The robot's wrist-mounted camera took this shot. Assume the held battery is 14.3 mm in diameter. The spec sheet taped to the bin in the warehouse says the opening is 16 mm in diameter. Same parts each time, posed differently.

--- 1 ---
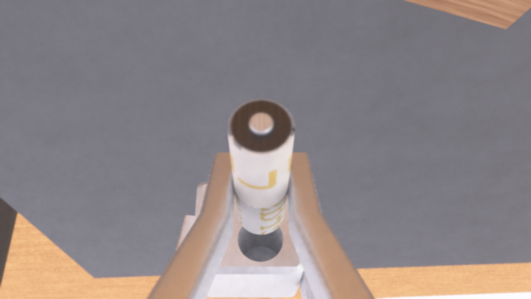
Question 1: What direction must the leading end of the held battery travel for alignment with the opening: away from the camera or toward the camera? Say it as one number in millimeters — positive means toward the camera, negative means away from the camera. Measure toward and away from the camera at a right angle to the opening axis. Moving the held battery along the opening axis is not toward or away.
0.5
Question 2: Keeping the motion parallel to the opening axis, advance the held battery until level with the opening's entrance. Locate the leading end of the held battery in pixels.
x=260, y=237

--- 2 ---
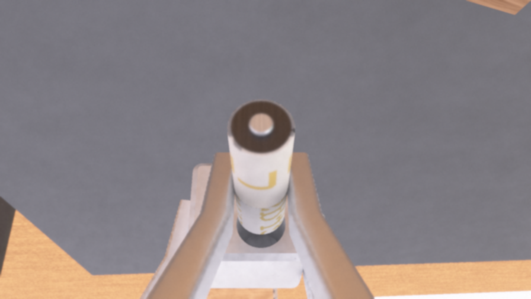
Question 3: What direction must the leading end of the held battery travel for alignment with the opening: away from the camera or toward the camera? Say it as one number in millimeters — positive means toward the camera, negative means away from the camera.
0.0
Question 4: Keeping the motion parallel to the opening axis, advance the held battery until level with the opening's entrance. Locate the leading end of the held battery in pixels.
x=260, y=223

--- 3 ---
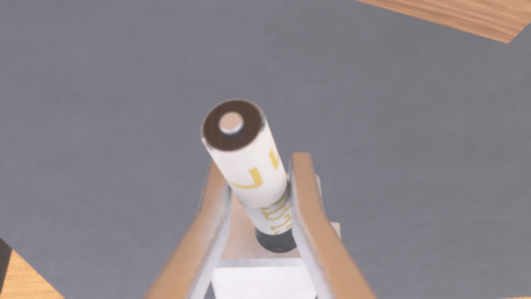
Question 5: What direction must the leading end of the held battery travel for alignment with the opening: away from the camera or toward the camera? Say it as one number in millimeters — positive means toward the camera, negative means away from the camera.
-0.4
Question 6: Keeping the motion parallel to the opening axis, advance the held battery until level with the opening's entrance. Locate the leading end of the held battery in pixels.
x=273, y=230

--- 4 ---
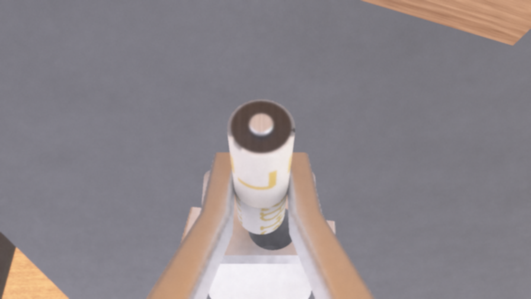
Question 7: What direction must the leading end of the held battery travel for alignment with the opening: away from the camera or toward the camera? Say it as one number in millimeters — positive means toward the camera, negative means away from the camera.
-0.1
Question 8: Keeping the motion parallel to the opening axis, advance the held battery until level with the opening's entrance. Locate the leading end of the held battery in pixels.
x=261, y=226
